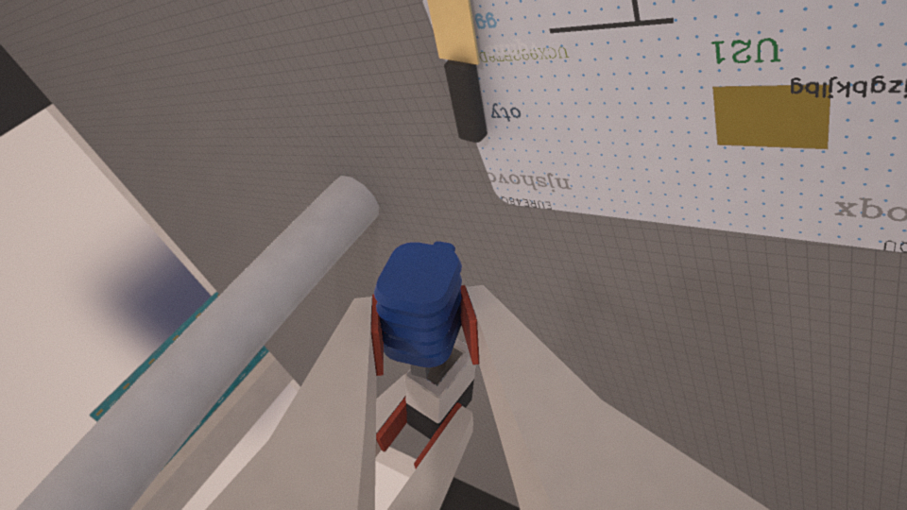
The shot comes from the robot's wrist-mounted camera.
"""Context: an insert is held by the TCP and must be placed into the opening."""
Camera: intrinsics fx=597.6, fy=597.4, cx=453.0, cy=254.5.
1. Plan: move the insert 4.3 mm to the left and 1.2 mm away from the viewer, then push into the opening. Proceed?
Not yet. That move goes the wrong way. Tilt the insert's rear end 3.0° to the right and 5.0° toward the viewer, pivoting on its tip. Roll it 18.5° clockwise, as seen from its rear end. Shift the insert 4.3 mm to the right and 1.2 mm away from the viewer. Then guide it straight in.
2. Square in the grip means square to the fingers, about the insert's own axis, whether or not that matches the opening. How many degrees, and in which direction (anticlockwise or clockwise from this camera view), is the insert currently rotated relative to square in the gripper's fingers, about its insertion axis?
23.4°, clockwise
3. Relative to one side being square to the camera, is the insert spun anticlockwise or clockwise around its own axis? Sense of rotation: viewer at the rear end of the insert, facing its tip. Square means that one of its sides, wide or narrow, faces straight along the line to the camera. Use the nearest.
Clockwise
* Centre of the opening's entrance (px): [441, 362]
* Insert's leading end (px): [425, 363]
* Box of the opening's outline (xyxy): [419, 342, 463, 384]
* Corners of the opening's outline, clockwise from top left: [446, 342], [463, 352], [436, 384], [419, 373]
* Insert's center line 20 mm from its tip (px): [421, 311]
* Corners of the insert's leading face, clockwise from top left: [424, 348], [437, 350], [426, 378], [413, 375]
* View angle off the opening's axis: 33.2°
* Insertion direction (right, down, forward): [-0.03, 0.69, 0.73]
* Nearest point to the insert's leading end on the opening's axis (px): [441, 359]
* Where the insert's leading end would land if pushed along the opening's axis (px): [425, 366]
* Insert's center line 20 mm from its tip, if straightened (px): [425, 317]
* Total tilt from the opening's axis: 5.8°
